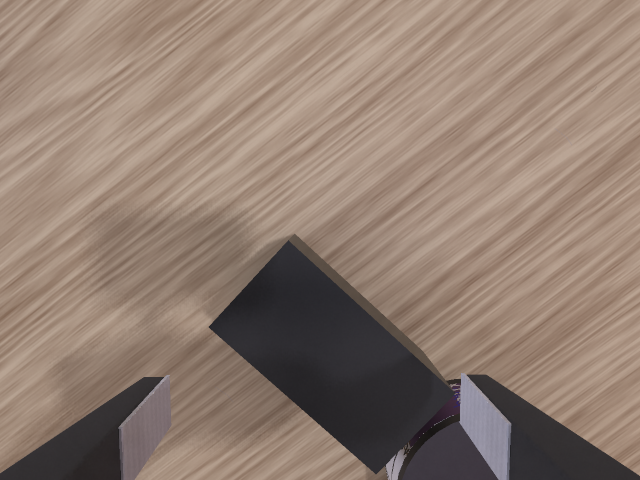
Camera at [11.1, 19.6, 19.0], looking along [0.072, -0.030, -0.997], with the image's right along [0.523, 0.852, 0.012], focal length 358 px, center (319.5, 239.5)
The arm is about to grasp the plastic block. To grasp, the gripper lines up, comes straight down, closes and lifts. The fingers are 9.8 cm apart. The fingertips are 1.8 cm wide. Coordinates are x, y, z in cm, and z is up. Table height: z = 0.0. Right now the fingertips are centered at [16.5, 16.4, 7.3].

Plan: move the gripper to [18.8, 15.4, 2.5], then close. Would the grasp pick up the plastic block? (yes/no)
no

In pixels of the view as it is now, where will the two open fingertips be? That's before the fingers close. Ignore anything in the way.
[222, 396] and [426, 394]

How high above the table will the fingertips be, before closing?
2.5 cm
